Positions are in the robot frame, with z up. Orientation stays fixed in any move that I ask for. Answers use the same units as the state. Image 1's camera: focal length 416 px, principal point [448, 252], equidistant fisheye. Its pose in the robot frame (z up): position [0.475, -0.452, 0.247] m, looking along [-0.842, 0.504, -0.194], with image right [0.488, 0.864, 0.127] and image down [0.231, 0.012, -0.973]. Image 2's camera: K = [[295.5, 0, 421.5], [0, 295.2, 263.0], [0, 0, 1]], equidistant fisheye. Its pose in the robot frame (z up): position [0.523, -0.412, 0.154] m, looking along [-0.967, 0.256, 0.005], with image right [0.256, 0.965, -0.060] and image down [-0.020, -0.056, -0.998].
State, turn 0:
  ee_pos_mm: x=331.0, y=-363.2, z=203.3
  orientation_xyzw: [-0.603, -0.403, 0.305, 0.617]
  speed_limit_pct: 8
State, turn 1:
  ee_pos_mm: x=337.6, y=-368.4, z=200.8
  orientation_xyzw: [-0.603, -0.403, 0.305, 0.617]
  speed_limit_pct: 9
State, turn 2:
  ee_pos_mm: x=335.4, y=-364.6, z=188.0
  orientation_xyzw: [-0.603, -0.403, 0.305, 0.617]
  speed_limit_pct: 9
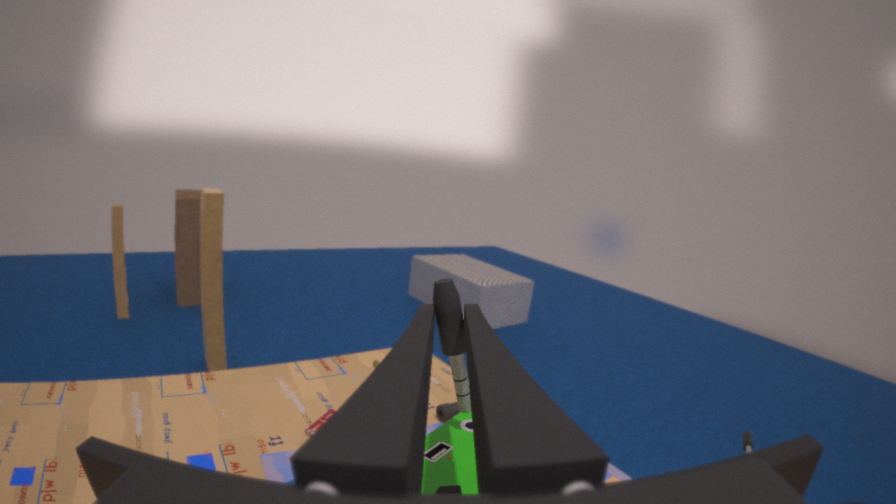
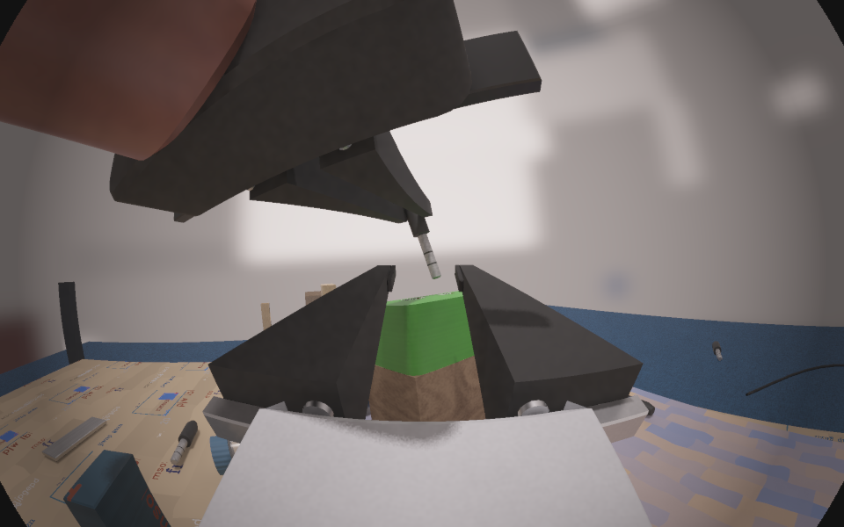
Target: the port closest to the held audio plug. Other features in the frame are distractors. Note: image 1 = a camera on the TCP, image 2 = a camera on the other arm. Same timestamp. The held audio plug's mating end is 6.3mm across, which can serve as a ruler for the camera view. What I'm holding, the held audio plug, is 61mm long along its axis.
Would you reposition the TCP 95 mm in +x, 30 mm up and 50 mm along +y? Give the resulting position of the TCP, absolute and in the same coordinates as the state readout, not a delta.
x=430.4, y=-314.6, z=218.0
